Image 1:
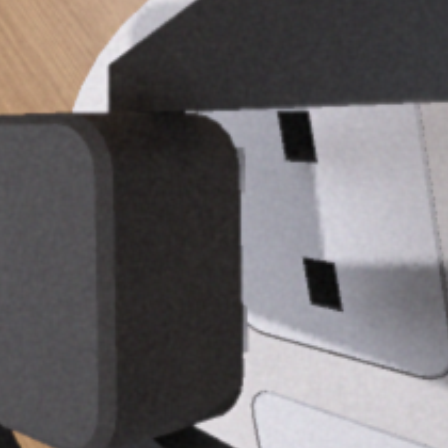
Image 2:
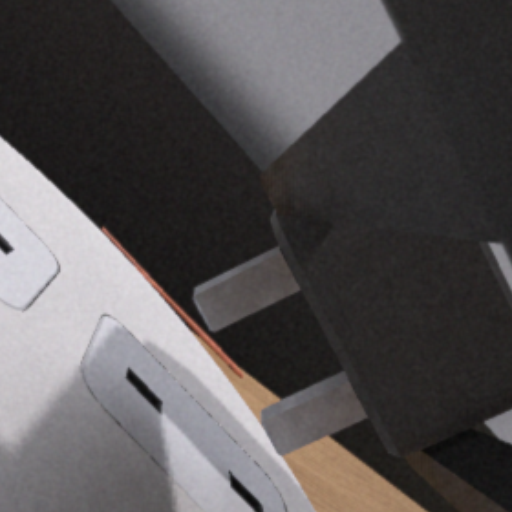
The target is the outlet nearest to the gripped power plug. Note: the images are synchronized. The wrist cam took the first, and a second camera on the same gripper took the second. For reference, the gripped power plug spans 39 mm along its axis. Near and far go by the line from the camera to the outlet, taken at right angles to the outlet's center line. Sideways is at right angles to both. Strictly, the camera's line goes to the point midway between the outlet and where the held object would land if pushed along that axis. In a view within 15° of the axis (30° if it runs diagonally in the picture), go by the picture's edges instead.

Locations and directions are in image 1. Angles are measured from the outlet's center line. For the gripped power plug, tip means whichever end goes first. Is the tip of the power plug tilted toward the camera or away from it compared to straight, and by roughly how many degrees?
Away from the camera, 12°

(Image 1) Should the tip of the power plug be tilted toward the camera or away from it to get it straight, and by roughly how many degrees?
Toward the camera, 12°

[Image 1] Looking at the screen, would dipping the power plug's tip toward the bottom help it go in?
No

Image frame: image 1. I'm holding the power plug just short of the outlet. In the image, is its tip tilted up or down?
Down

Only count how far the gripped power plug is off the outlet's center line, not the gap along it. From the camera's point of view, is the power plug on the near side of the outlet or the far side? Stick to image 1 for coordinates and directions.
The far side.

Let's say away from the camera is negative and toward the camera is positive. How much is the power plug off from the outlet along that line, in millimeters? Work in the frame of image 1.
-5 mm
